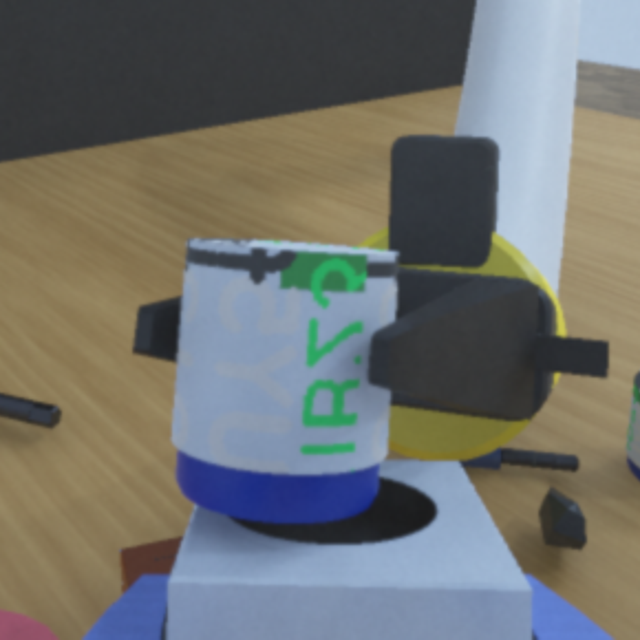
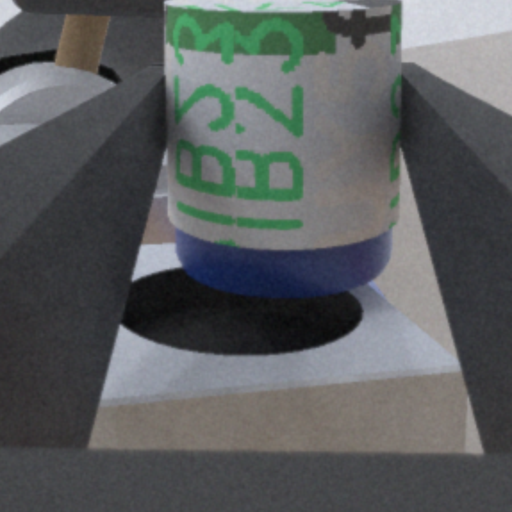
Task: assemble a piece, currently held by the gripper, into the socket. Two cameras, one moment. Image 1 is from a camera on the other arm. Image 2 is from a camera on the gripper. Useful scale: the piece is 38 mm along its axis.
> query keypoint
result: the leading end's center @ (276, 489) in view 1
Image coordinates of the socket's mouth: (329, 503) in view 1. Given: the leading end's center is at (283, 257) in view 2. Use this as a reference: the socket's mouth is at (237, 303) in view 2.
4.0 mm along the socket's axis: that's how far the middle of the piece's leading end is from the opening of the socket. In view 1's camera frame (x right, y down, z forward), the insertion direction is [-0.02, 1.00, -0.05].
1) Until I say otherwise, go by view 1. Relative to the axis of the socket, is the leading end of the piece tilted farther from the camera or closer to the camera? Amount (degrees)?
Closer, 1.5 degrees
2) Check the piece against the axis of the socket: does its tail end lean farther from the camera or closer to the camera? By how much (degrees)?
Farther, 1.5 degrees
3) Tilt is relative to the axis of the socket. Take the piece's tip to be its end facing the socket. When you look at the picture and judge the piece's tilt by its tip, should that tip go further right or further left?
The tip should go further right.
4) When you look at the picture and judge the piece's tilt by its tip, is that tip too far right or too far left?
The tip is too far left.
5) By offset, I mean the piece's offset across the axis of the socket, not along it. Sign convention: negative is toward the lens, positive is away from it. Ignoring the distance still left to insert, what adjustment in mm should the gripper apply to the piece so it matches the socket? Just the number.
6
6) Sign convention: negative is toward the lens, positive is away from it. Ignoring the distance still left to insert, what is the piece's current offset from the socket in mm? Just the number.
-6
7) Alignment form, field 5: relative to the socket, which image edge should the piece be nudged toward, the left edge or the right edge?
Right edge
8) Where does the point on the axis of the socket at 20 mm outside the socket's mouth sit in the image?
(332, 377)
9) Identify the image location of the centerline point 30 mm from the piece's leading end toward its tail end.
(289, 294)
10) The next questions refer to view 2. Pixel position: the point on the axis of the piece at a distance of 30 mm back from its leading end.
(282, 54)
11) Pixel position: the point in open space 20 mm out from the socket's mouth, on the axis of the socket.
(241, 160)
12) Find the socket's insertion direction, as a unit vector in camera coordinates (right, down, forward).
[-0.03, 1.00, 0.08]
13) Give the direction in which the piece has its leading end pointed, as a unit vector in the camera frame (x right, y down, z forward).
[0.01, 0.99, 0.12]
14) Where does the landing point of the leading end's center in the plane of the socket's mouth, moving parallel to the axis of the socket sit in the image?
(282, 284)
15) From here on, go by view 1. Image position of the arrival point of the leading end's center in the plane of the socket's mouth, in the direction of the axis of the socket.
(275, 516)
